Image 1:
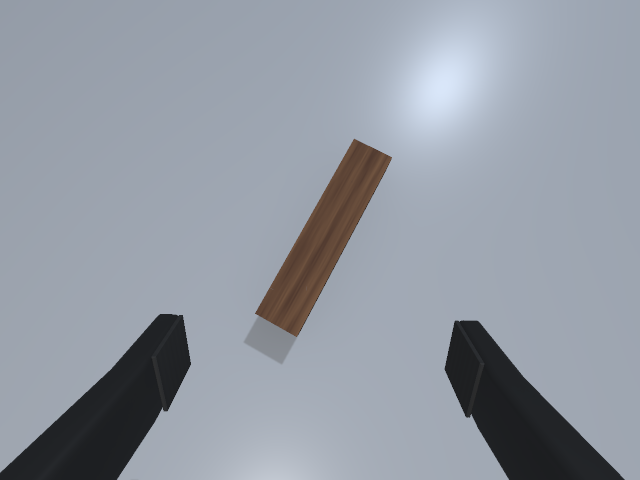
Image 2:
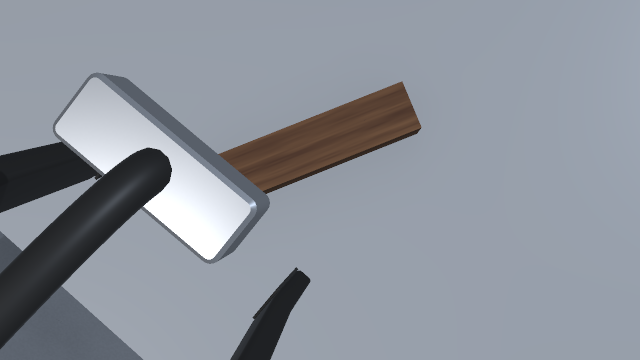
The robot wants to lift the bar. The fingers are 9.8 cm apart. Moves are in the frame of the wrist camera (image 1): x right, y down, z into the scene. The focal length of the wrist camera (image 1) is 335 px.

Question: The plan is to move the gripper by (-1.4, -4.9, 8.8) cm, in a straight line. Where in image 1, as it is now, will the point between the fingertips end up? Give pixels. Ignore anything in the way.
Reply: (297, 223)

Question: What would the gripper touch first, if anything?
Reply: Nothing

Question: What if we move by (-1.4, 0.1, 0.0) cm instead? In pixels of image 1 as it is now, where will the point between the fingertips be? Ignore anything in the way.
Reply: (281, 344)

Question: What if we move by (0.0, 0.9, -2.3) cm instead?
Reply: (317, 393)

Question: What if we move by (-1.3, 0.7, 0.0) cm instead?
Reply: (284, 361)

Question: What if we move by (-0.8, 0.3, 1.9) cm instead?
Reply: (300, 337)

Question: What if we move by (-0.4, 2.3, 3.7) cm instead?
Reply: (311, 366)

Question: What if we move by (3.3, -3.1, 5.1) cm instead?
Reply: (382, 253)

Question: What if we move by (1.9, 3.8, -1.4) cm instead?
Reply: (374, 471)

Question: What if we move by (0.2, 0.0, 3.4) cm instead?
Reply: (322, 320)
